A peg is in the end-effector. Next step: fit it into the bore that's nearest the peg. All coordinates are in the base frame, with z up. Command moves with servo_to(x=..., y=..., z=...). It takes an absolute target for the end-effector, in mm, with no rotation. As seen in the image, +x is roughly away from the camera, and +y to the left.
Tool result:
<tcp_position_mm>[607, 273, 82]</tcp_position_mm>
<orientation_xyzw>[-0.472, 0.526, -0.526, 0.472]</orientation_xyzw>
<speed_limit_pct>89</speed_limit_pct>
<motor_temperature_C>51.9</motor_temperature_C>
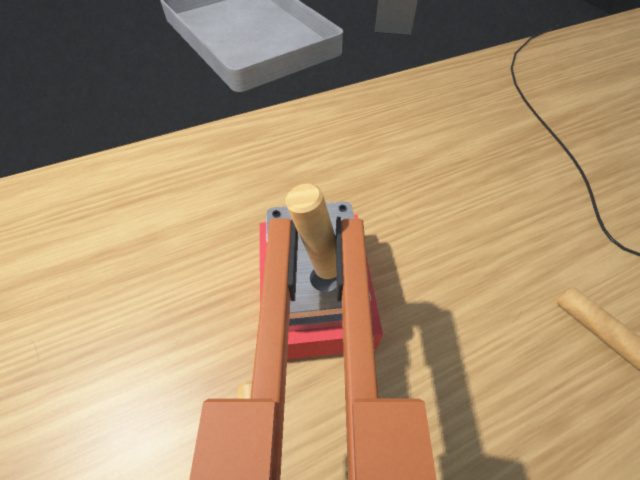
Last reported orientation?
[-0.472, 0.526, -0.526, 0.472]

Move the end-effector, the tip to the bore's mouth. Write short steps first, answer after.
Now at [607, 273, 82]
Move by [0, 2, -10]
x: 607 + 0 = 607
y: 273 + 2 = 275
z: 82 - 10 = 72
Final answer: servo_to(x=607, y=275, z=72)

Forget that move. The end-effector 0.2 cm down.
servo_to(x=607, y=273, z=80)
